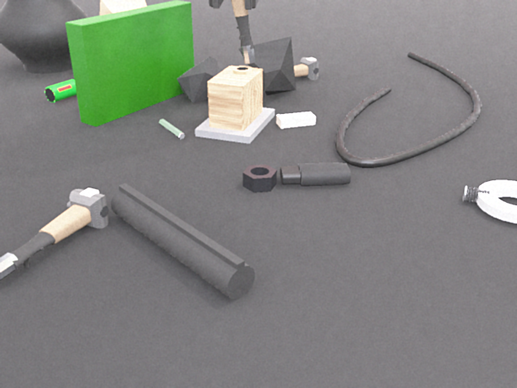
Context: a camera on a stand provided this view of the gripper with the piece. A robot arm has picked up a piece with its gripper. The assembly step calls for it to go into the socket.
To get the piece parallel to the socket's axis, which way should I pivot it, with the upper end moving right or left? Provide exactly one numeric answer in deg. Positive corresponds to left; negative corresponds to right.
-10.1
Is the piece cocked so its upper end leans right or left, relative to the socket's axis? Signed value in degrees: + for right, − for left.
-10.1
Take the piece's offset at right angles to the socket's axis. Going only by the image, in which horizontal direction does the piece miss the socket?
Rightward
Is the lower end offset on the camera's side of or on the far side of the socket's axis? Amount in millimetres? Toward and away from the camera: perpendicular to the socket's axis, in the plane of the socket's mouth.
Hard to tell from this view: probably between 4.0 mm to the camera's side and 8.0 mm to the far side. I'd look again from closer, or from another side.
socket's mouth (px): (242, 68)
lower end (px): (250, 62)
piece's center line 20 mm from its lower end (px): (245, 37)
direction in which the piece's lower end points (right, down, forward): [0.17, 0.89, 0.42]
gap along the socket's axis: 4.0 mm
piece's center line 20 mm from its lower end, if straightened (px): (250, 37)
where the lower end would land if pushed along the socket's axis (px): (250, 67)
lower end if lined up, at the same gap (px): (242, 63)
